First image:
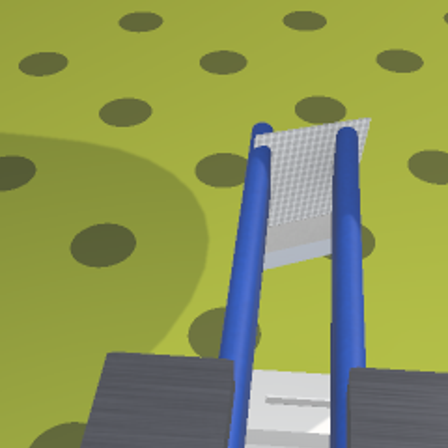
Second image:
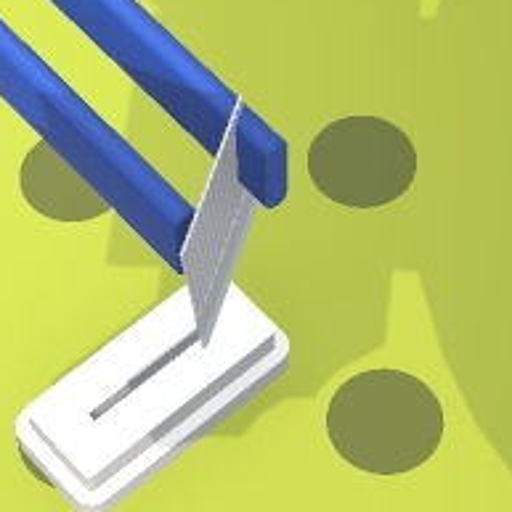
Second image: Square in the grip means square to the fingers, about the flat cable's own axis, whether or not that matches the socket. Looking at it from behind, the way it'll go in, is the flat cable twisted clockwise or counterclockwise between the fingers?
counterclockwise
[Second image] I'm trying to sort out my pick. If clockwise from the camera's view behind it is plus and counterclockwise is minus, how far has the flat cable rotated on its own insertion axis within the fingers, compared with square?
-30.2°
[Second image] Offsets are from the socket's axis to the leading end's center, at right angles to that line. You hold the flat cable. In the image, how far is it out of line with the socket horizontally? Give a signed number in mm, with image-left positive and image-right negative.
-11.4 mm
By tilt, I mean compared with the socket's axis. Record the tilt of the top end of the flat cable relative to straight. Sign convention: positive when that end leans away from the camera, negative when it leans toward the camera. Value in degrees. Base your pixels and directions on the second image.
-5.8°
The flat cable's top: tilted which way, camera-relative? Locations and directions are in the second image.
Toward the camera.
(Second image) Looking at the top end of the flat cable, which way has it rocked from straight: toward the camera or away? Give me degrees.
Toward the camera, 5.8°
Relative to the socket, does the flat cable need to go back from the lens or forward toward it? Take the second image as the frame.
Back from the lens, 2.1 mm.
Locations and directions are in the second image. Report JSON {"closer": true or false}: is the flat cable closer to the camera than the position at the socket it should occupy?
{"closer": true}
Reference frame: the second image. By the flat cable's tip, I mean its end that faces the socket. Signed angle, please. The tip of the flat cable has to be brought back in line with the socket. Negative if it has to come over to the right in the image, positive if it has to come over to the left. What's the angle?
3.6°
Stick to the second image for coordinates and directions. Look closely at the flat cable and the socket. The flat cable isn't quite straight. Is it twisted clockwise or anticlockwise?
anticlockwise
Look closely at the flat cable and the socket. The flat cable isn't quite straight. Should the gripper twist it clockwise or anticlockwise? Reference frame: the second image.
clockwise
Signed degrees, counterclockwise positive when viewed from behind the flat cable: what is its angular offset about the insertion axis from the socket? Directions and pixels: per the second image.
+30.0
